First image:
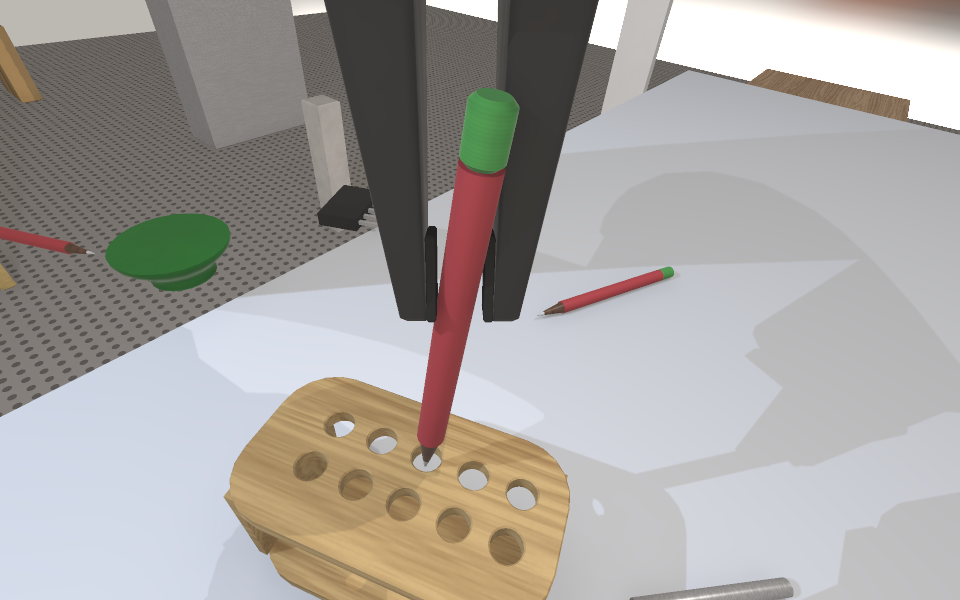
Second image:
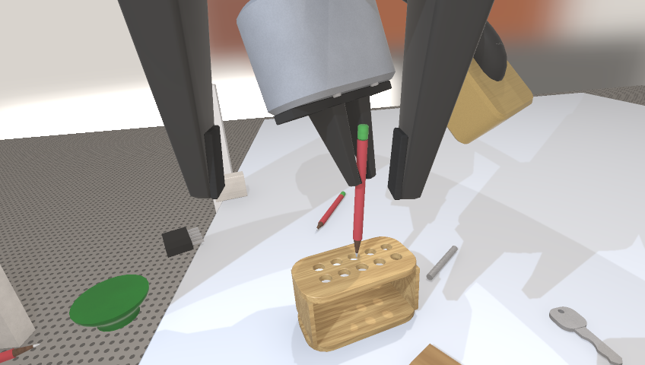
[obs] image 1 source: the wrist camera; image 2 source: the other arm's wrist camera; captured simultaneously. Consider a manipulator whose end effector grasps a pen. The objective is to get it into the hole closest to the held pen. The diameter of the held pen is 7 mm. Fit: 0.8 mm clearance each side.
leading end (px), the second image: (356, 257)
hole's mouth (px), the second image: (353, 256)
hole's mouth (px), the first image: (427, 456)
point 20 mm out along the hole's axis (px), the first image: (426, 415)
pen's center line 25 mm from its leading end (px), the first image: (434, 414)
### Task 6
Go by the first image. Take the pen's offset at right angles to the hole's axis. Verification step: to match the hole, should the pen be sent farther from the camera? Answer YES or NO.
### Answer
YES
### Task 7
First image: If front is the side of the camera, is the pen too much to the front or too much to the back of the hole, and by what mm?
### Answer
Too much to the front, 3 mm.
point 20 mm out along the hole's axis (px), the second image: (352, 233)
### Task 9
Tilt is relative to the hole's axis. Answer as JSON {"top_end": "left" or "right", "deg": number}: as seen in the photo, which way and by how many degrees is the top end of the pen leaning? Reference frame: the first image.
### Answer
{"top_end": "right", "deg": 6}
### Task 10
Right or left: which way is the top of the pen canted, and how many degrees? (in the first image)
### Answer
Right, 6 degrees
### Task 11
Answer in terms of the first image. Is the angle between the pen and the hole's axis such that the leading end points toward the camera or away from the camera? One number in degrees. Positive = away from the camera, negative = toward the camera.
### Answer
1
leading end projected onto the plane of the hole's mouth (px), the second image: (356, 258)
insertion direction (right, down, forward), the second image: [0.08, 0.92, 0.40]
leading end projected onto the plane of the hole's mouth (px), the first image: (425, 467)
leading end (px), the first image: (425, 465)
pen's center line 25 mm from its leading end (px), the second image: (358, 227)
